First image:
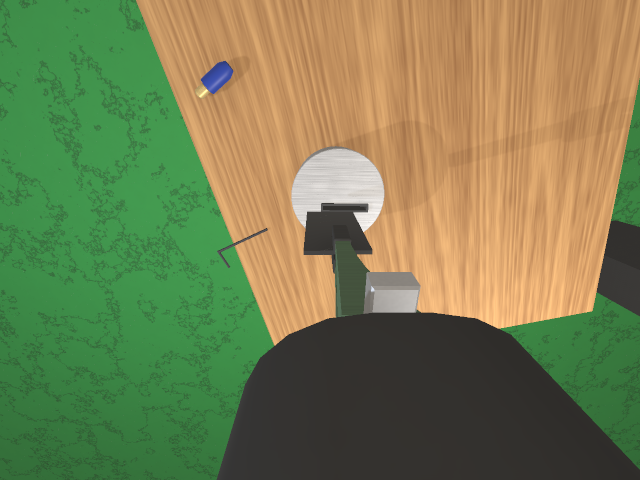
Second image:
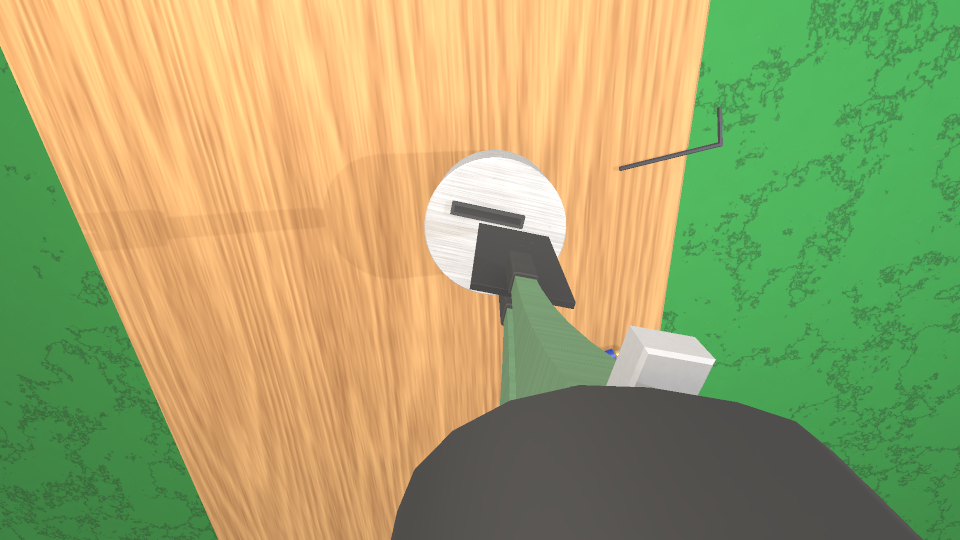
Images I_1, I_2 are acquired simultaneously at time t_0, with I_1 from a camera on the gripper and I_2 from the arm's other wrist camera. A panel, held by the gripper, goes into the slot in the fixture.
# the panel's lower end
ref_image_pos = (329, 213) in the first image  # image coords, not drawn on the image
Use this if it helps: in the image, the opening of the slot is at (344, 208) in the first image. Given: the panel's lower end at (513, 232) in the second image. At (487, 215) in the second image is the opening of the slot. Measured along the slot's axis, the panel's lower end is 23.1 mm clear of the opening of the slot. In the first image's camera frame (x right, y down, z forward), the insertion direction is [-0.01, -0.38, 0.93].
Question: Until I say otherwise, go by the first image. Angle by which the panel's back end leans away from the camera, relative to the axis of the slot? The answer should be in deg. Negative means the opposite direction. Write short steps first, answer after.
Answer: If it were straight, the panel would be seen about 16° from end-on
It's seen about 16° from end-on
Its back end leans 16 - 16 = 0°
So: 0
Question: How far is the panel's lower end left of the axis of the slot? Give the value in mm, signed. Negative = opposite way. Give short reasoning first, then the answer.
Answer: Tip at (329, 213), slot at (344, 208)
Gap along the axis ≈ 23.1 mm
Pushed straight in, it lands at (328, 207)
Its miss has a component of 15.0 px left
Scale that way ≈ 0.95 px/mm
Offset = 15.0 / 0.95 = 15.8 mm
So: 15.8
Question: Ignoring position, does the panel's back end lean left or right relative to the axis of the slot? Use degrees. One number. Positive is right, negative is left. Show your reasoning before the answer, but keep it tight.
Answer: Tip at (329, 213)
30 mm back along its center line: (331, 222)
If it were straight, that would be at (331, 222)
The difference has a component of 0.4 px right
At about 1.16 px/mm, that's 0.4 / 1.16 = 0.3 mm
Its back end leans asin(0.3 / 30) = 1° that way, so its tip points left
So: 1
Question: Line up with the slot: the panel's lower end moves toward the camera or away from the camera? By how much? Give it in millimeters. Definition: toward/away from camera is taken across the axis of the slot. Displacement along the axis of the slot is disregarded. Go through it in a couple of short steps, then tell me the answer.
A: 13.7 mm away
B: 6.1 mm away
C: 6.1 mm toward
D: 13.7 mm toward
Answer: The first image: tip at (329, 213), slot at (344, 208)
The second image: tip at (513, 232), slot at (487, 215)
Let g be the gap along the axis, d the offset away from the first image's camera, and s the offset to the right in the first image
s ≈ -15.8 mm
In the first image it looks -0.9 mm out along the axis: 0.28 g + 0.95 d + 0.1 s = -0.9
In the second image it looks 9.9 mm out along the axis: 0.24 g - 0.96 d + 0.1 s = 9.9
Solving: g = 23.3 mm, d = -6.1 mm
So: B
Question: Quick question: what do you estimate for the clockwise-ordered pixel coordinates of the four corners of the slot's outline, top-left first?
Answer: (323, 205), (366, 206), (366, 210), (323, 210)
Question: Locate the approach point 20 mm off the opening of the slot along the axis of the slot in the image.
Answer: (346, 213)
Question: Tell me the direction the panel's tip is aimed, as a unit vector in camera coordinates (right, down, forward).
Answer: [-0.02, -0.37, 0.93]
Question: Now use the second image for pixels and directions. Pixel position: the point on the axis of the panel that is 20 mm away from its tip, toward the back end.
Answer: (515, 241)
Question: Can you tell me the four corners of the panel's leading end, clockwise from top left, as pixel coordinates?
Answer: (479, 222), (548, 236), (547, 241), (478, 227)
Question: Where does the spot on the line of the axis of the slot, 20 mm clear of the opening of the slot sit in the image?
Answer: (487, 223)
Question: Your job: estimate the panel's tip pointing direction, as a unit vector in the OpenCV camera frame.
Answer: [0.02, -0.39, 0.92]
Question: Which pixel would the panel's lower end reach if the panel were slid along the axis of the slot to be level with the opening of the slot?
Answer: (511, 222)
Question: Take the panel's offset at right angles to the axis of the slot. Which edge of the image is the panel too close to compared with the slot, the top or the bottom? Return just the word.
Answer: bottom
